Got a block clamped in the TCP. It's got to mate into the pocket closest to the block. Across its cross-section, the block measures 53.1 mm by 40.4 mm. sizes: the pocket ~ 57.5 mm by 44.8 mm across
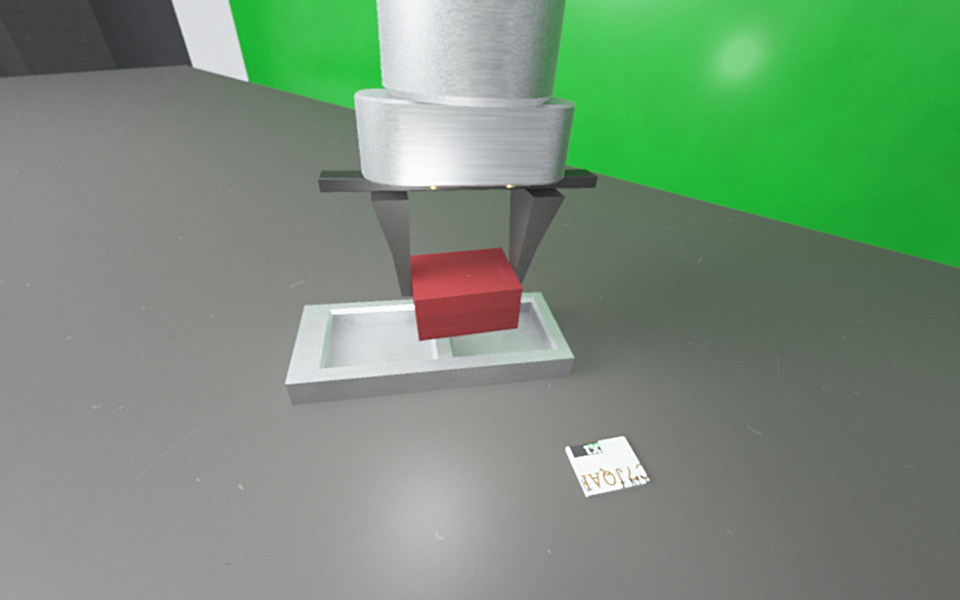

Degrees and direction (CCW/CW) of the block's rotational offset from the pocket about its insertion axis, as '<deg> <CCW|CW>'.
2 CCW
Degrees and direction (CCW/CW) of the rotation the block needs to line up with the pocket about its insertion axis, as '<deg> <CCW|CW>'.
2 CW
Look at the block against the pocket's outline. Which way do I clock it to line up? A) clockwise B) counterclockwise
A
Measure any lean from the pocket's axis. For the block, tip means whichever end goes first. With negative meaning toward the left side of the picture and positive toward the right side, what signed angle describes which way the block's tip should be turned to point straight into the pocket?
-2°
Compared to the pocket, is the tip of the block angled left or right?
Right.
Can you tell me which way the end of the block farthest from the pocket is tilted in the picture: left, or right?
Left
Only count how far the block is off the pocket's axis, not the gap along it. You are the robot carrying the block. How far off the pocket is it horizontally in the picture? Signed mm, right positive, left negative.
-21.1 mm
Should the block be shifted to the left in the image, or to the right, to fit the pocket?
It should be shifted to the right.
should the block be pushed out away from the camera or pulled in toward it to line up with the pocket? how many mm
pushed out away from the camera, 11.0 mm
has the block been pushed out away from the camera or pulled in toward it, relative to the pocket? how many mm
pulled in toward the camera, 11.0 mm
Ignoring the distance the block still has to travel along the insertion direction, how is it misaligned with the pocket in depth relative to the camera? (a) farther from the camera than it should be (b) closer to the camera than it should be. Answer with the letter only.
b
